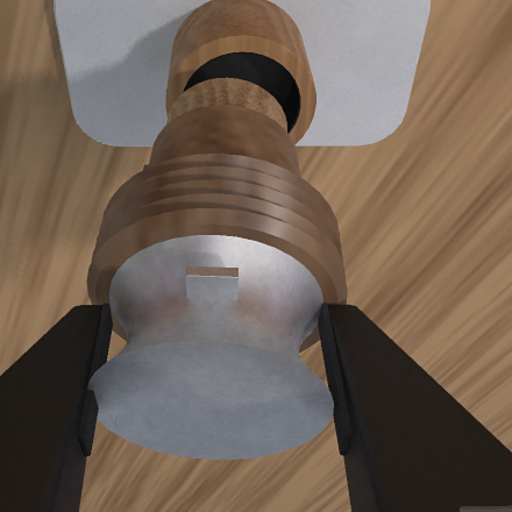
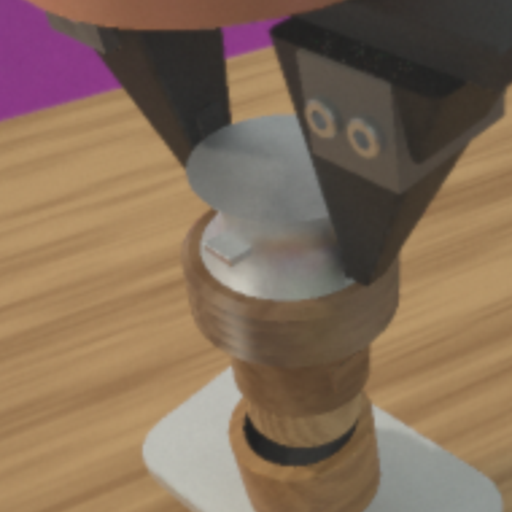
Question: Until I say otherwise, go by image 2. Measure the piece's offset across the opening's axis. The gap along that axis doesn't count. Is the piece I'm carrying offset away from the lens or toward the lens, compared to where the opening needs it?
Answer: It's offset toward the lens.
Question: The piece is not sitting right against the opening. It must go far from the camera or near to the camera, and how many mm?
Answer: Far from the camera, by 2.9 mm.
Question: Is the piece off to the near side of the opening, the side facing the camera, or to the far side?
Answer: near
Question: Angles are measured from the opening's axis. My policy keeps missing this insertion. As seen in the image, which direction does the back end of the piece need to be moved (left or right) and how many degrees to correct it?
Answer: Left, 5 degrees
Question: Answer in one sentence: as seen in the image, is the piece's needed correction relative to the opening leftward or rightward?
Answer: Its needed correction is leftward.
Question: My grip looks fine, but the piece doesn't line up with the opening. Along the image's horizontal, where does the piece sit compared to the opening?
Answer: To the right of it.
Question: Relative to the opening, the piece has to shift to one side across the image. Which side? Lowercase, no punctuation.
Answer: left
